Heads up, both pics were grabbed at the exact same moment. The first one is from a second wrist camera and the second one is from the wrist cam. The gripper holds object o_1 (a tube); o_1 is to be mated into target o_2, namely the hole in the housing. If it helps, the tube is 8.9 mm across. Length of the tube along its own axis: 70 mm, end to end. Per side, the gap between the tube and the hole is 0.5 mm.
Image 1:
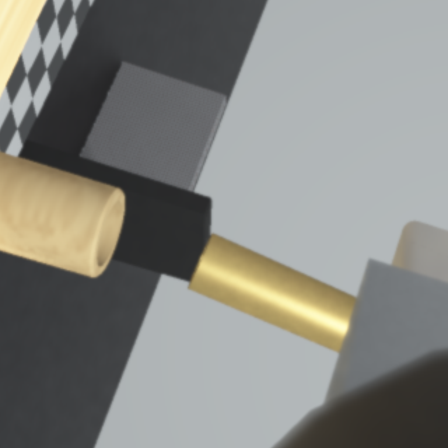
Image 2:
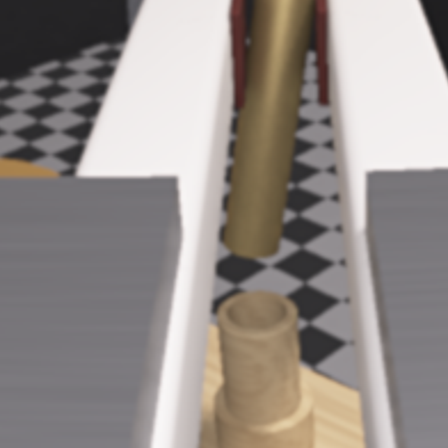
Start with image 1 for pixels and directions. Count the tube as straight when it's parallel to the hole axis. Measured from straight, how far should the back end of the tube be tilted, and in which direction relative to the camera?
9.2°, toward the camera
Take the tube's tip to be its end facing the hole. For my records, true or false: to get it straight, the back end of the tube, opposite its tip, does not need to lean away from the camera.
True
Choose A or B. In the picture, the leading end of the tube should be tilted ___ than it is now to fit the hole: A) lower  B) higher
A
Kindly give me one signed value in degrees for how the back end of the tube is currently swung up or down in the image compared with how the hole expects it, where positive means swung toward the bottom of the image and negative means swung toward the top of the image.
+7.1°
